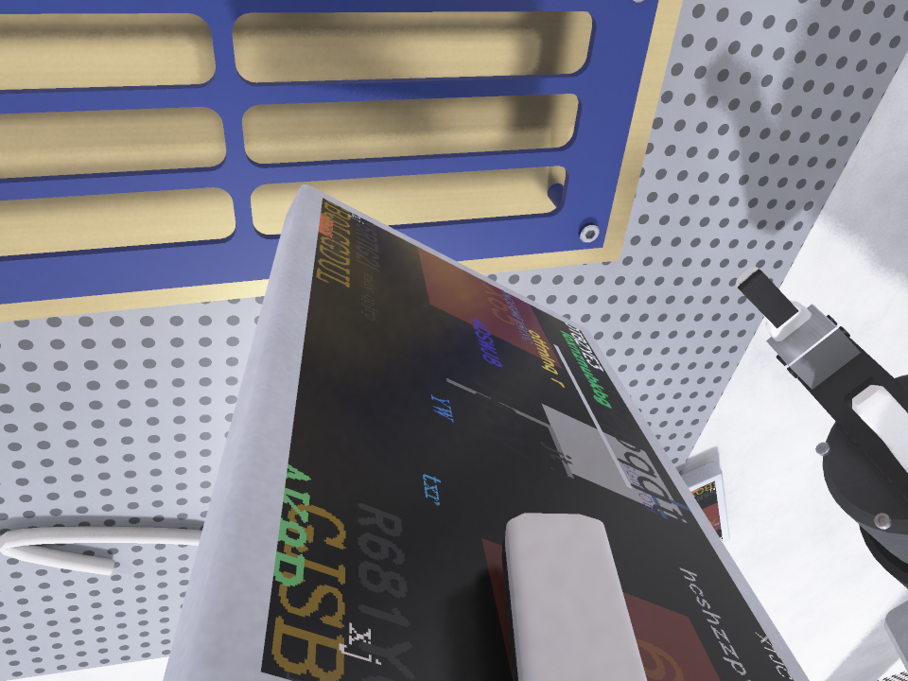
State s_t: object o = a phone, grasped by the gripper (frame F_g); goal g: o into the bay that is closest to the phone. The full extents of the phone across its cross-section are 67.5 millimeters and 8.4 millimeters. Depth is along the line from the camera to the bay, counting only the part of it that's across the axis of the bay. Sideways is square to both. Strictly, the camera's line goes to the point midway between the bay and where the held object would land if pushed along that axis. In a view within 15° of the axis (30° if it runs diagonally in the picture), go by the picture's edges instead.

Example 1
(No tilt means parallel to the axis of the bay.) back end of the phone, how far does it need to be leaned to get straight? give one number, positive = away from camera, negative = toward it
+15°
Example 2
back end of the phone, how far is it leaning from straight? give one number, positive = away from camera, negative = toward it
-15°
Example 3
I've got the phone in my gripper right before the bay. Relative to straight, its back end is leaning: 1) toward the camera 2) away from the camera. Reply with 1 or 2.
1
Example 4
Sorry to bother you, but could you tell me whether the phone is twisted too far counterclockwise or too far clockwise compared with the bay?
Clockwise
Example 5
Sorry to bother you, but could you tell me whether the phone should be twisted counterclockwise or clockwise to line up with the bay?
Counterclockwise
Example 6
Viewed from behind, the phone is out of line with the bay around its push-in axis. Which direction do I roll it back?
Counterclockwise
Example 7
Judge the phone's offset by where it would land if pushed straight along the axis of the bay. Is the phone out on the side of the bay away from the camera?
Yes
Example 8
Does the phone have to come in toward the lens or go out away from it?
in
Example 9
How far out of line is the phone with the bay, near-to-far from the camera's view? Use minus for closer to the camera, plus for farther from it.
+3.9 mm
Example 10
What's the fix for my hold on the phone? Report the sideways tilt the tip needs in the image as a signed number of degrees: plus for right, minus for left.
-4°
